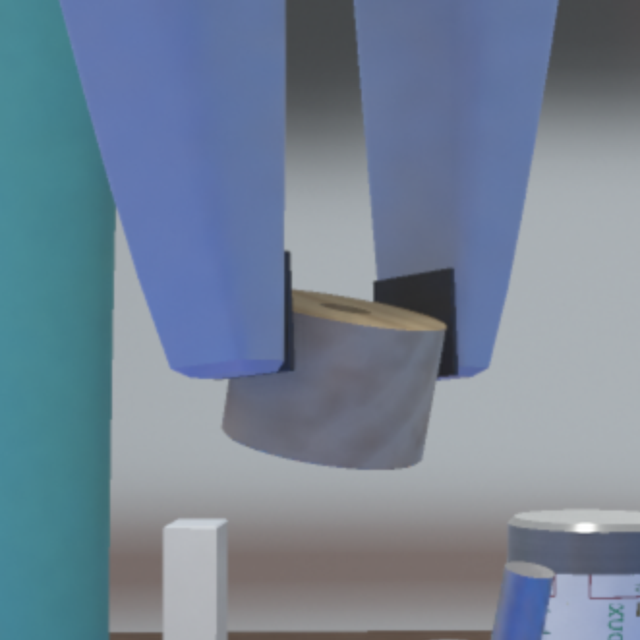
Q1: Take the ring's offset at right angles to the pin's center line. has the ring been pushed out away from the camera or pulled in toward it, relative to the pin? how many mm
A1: pushed out away from the camera, 18 mm
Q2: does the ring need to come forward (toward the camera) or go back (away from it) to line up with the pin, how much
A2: forward, 18 mm
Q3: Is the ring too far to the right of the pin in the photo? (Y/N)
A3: N
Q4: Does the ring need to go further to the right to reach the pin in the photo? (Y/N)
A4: Y
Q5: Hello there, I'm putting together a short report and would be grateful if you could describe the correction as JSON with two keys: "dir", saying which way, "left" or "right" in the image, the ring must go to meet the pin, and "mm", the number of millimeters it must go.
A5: {"dir": "right", "mm": 32}
